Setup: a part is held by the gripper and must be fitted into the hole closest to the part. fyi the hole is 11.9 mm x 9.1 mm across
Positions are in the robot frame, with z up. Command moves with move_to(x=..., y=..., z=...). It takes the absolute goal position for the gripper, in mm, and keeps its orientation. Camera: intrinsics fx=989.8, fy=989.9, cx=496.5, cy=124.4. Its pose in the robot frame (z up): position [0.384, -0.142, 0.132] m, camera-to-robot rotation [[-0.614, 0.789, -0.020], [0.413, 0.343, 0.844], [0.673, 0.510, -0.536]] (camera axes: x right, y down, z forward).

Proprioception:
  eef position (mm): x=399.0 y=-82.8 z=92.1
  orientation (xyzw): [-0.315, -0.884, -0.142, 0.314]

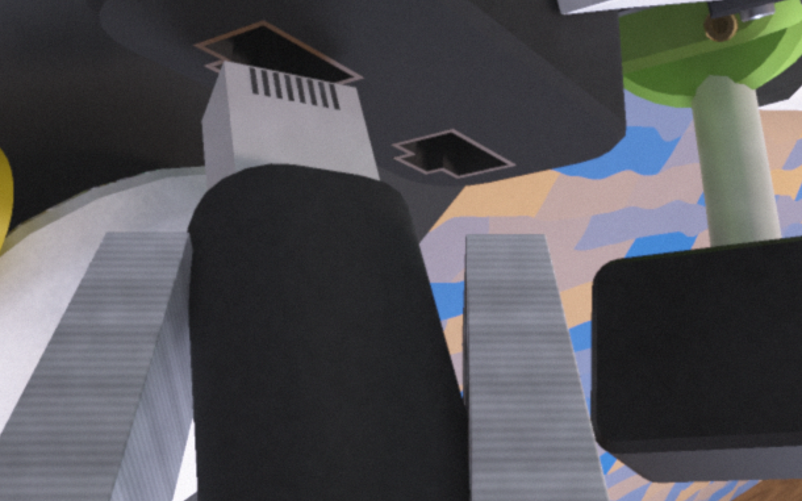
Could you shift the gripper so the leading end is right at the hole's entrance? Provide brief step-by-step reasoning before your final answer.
Now at x=399.0 y=-82.8 z=92.1
Move by x=-2.8 y=0.0 z=-2.8
x: 399.0 - 2.8 = 396.2
y: -82.8 + 0.0 = -82.8
z: 92.1 - 2.8 = 89.3
So: move_to(x=396.2, y=-82.8, z=89.3)
